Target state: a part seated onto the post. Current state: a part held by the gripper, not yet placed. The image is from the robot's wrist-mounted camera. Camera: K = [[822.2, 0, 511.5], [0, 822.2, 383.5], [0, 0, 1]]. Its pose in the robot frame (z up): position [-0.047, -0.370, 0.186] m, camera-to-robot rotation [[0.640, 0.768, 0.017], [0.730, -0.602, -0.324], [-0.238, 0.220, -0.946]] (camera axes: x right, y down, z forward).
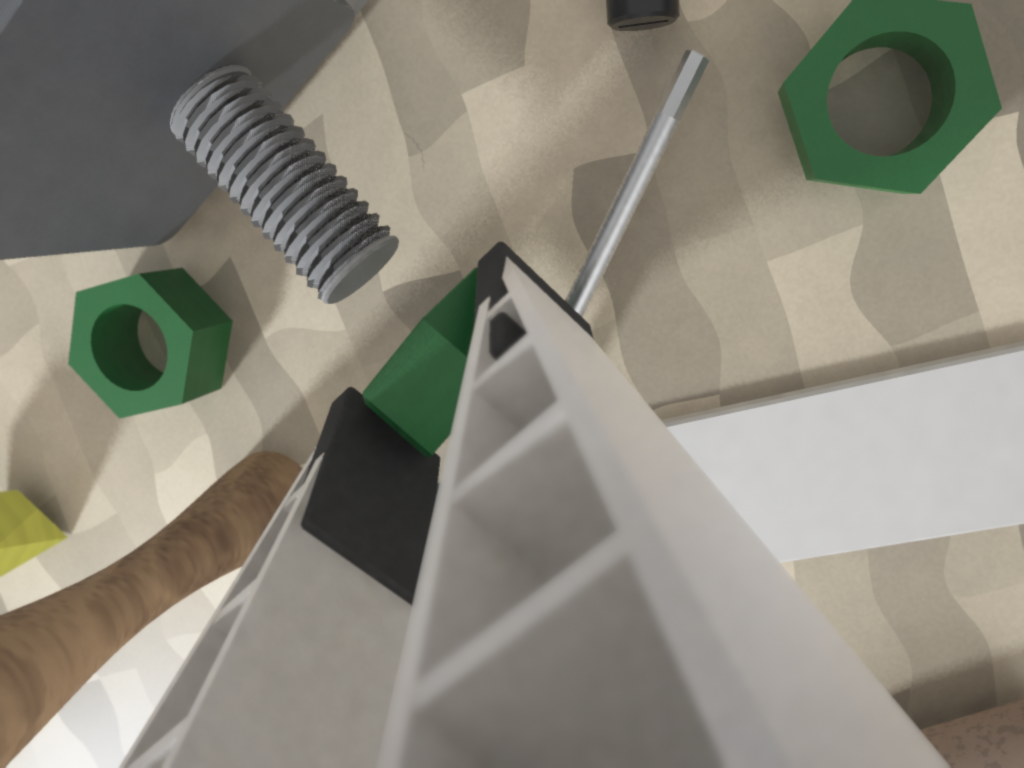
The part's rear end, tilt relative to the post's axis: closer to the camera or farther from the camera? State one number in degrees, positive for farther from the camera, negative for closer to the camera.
1
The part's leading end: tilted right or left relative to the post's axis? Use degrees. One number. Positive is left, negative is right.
8
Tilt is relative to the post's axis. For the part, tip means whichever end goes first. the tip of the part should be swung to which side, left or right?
right
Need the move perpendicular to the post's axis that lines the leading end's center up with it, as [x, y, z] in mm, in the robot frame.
[0.0, 0.0, -0.8]
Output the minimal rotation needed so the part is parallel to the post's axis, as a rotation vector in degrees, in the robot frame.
[0, -4, -7]
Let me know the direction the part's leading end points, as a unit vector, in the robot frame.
[-0.99, -0.15, 0.07]
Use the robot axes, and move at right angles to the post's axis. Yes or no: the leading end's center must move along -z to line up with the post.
Yes
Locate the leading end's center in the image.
(418, 337)
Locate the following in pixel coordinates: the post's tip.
(363, 273)
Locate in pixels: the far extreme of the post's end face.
(369, 280)
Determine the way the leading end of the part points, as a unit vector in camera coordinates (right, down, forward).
[-0.75, -0.66, -0.03]
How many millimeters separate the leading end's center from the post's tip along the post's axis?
13.3 mm
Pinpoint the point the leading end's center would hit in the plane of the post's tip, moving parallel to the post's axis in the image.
(361, 273)
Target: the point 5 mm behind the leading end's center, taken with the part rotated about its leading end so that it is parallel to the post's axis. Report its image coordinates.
(439, 361)
